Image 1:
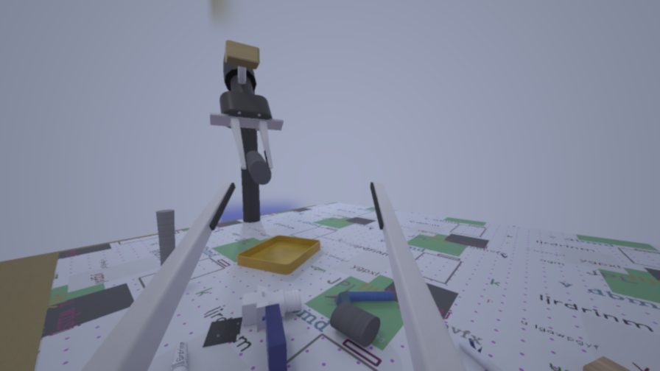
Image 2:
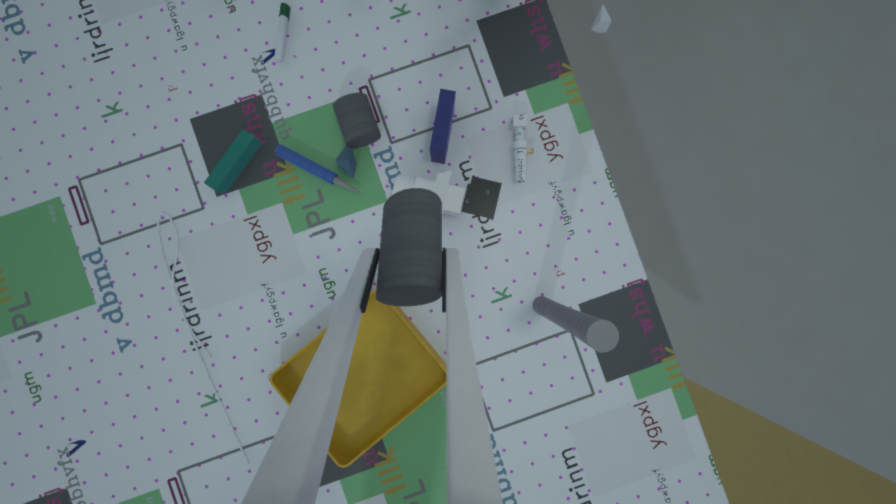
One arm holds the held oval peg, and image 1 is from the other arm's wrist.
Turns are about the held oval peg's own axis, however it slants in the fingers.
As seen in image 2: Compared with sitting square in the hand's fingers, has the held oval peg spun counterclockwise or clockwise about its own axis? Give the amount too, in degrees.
Clockwise, 24 deg
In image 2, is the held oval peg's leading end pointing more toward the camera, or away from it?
Away
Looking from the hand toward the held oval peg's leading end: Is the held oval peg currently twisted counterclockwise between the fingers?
No
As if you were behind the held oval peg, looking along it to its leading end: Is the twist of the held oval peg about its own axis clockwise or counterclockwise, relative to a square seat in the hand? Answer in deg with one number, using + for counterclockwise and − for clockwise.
-24
